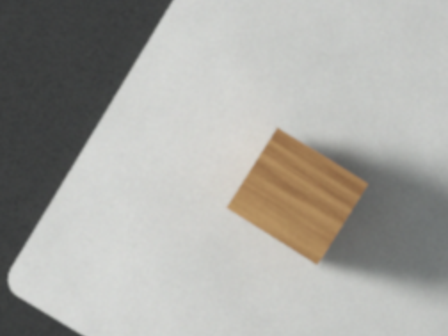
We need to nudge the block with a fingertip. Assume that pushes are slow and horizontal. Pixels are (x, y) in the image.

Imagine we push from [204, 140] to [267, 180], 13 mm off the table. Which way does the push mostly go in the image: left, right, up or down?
right

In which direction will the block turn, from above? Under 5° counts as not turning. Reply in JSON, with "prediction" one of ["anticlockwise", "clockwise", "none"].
{"prediction": "none"}
